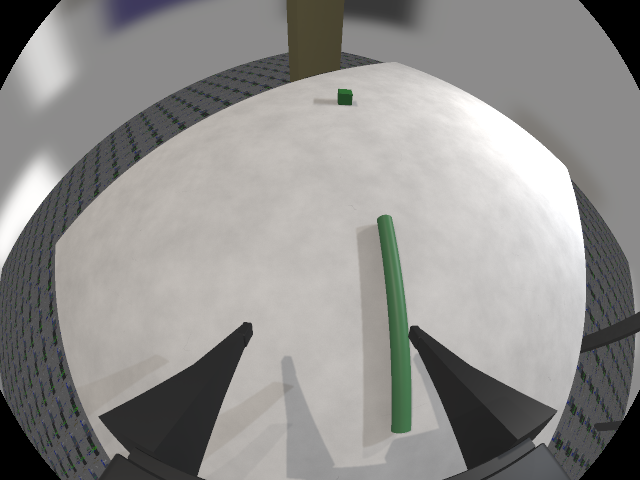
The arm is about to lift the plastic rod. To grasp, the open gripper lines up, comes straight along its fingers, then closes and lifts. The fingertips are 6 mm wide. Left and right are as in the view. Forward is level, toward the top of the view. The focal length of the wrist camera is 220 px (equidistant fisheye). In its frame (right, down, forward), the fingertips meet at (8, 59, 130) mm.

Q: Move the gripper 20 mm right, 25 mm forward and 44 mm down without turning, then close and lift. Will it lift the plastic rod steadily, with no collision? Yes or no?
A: Yes

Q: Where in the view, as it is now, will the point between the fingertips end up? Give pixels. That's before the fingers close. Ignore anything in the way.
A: (351, 309)
